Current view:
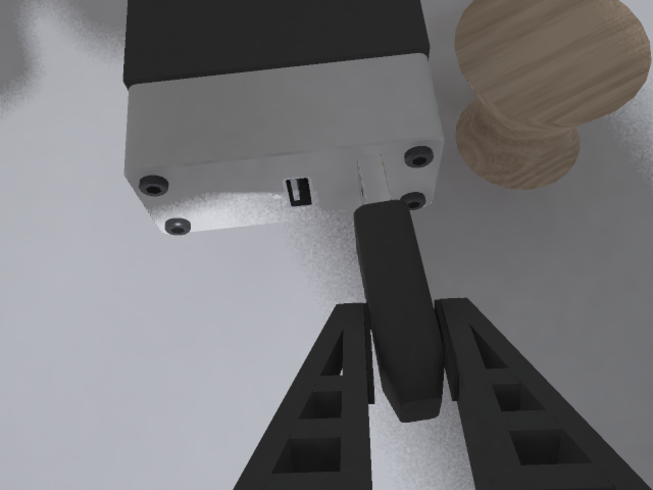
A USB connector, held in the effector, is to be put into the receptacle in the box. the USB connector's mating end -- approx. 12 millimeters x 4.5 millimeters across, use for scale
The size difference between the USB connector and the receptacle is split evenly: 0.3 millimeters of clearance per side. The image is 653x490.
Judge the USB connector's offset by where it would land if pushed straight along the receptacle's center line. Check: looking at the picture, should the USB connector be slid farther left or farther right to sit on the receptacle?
Farther left
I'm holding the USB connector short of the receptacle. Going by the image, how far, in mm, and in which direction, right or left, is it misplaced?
15.2 mm, right
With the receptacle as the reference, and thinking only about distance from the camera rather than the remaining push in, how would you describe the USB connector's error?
Closer to the camera than the target
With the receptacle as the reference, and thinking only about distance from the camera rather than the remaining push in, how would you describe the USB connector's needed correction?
Further from the camera
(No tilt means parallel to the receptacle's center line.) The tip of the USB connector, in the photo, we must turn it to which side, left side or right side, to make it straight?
right
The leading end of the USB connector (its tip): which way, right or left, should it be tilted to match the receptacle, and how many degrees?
Right, 3°
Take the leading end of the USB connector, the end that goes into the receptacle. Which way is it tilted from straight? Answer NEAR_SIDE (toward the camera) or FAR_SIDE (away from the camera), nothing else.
FAR_SIDE
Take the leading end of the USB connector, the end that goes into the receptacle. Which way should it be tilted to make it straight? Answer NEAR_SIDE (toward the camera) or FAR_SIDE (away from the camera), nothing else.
NEAR_SIDE
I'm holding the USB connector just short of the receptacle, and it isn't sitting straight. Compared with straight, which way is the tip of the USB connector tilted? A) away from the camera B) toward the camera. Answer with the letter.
A
